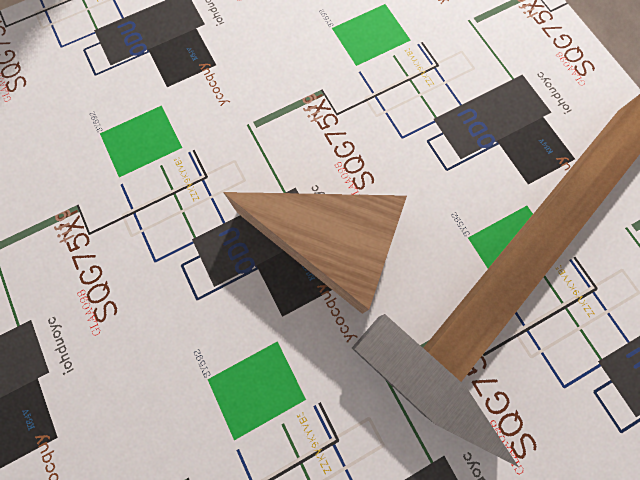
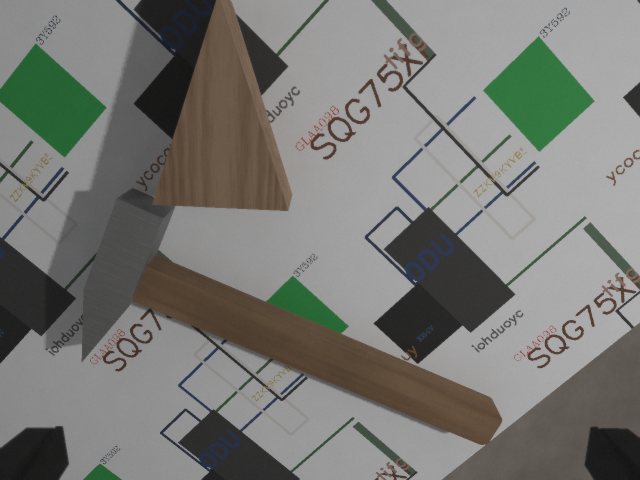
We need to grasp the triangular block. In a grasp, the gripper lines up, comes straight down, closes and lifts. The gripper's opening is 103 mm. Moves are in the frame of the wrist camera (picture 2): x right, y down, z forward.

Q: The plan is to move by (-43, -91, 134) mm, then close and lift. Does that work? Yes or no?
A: Yes

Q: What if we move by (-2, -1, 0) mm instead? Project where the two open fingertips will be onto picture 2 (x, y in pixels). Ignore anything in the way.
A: (55, 440) and (575, 441)

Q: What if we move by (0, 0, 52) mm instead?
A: (147, 379) and (501, 380)

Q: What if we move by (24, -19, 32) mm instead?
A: (216, 324) and (622, 324)

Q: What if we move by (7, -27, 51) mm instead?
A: (171, 287) and (527, 287)
